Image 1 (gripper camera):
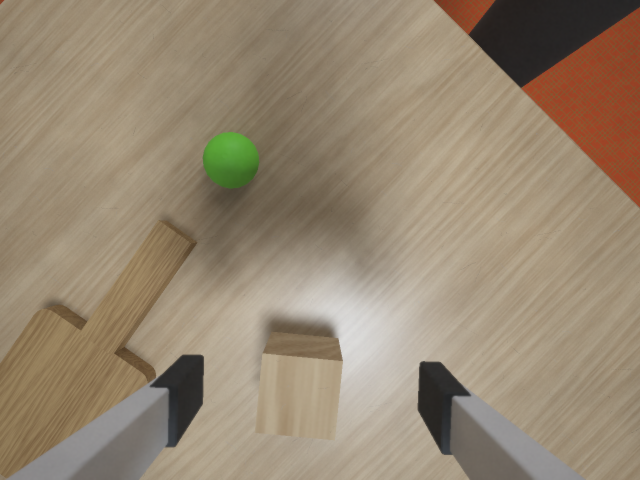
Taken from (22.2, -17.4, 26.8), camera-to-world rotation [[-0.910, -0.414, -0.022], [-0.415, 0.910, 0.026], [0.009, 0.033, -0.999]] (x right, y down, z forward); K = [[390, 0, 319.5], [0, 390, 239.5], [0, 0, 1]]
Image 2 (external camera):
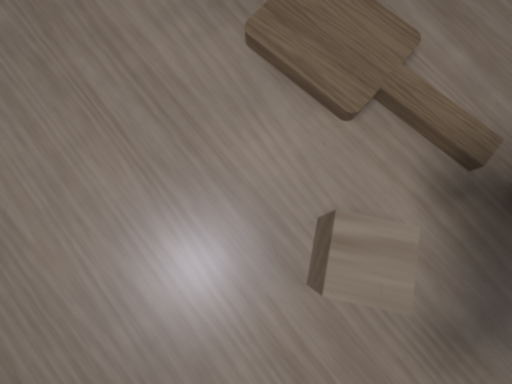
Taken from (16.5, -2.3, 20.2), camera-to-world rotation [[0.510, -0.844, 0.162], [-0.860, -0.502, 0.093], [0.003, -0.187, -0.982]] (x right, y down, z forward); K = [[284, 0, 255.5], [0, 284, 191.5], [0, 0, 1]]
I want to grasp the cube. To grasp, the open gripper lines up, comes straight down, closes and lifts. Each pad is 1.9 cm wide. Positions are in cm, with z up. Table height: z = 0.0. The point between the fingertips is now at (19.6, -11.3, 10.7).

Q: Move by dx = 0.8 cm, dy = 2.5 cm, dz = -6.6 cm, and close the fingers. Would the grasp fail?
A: No

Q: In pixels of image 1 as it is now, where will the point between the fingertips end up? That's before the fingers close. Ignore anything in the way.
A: (282, 370)

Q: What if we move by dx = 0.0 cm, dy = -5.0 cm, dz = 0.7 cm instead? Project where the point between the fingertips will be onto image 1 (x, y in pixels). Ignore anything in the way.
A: (362, 278)

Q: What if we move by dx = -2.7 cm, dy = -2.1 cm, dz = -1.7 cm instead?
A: (384, 351)

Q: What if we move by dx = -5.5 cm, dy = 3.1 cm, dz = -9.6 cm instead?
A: (369, 400)

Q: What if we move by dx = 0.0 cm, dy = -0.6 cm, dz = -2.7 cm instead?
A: (317, 349)
